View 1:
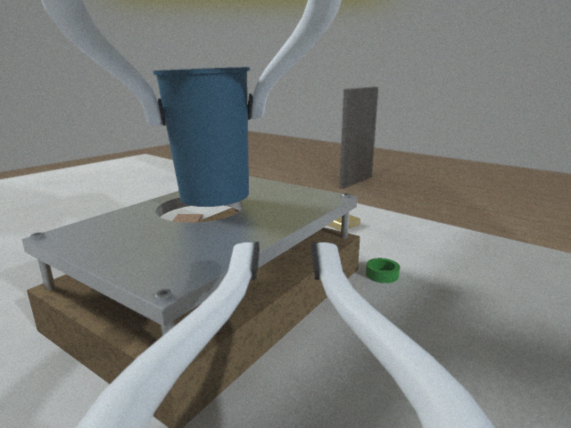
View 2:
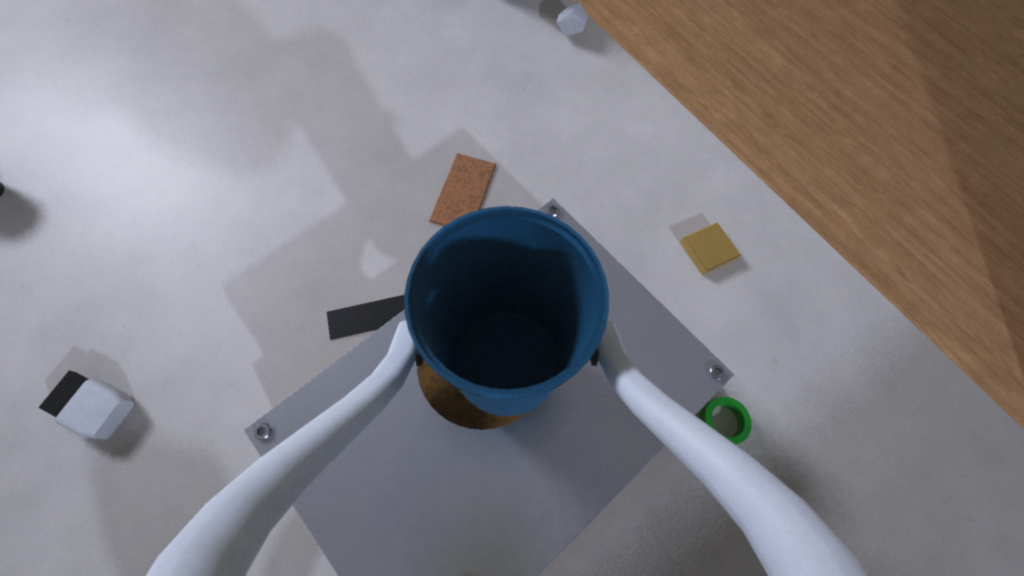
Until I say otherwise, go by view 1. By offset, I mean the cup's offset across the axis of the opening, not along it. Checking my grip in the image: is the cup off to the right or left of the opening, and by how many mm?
Right, 9.6 mm
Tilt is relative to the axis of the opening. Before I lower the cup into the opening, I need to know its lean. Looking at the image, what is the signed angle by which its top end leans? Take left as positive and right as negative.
2°
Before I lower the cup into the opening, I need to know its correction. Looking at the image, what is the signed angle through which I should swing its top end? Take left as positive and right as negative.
-2°
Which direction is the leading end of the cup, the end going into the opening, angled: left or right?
right
